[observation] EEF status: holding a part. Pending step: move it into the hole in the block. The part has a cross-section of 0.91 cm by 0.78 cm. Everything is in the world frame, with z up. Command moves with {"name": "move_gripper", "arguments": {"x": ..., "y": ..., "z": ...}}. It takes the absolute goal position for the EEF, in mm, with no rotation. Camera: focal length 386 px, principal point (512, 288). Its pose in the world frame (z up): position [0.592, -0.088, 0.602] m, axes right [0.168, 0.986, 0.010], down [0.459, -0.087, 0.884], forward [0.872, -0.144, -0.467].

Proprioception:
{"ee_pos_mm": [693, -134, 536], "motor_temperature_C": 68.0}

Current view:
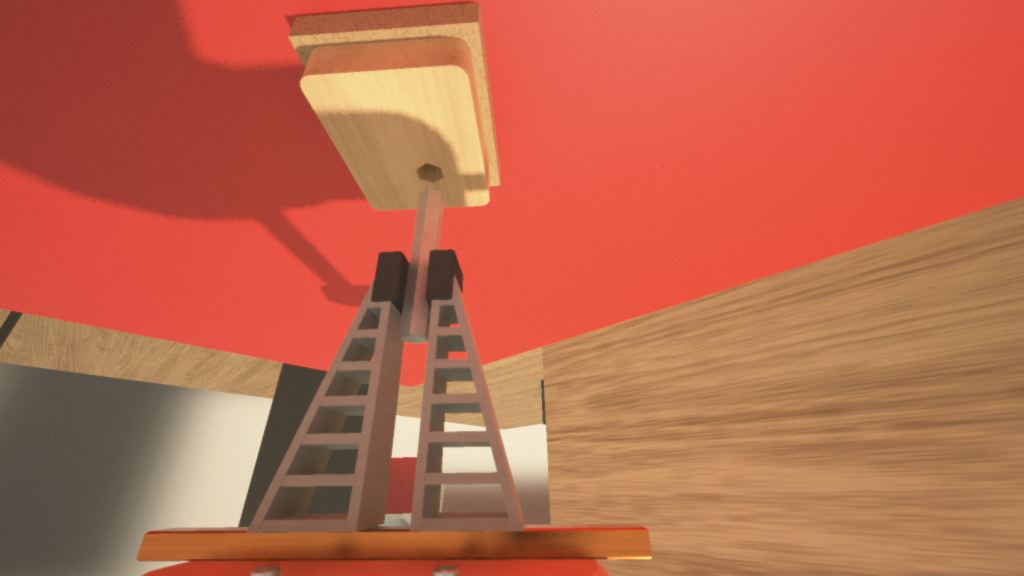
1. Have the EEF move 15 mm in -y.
{"name": "move_gripper", "arguments": {"x": 693, "y": -149, "z": 536}}
